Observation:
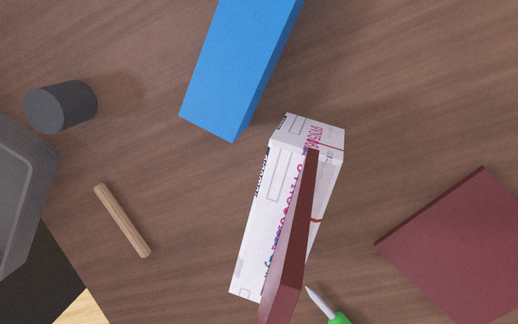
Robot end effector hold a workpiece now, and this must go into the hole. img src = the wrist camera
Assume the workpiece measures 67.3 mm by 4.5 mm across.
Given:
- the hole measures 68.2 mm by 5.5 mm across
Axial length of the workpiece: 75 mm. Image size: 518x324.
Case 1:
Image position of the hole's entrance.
[284, 240]

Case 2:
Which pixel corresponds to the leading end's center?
[290, 219]

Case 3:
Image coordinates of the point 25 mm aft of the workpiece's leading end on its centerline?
[282, 256]

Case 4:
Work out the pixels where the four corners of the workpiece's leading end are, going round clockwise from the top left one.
[308, 146], [319, 150], [276, 279], [266, 276]

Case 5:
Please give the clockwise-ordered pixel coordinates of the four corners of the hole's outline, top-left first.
[300, 170], [313, 174], [271, 298], [260, 294]

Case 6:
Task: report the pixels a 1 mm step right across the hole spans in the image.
2.3

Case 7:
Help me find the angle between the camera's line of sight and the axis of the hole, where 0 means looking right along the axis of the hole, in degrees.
34.4°

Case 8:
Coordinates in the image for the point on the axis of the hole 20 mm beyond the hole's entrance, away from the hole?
[276, 268]

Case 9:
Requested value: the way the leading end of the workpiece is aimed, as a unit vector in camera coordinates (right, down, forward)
[0.19, -0.40, 0.89]

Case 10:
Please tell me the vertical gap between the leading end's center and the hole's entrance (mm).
2 mm

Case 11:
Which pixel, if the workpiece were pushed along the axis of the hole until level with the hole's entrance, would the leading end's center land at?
[291, 216]

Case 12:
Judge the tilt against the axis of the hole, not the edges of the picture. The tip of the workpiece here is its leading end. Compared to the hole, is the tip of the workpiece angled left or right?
Left.

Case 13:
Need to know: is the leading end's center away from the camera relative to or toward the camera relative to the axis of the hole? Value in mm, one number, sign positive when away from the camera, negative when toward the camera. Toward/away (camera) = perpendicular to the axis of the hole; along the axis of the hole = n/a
-13

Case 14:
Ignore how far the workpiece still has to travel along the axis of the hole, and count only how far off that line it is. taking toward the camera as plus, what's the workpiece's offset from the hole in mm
+13 mm

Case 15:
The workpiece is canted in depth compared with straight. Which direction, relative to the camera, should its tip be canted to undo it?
Away from the camera
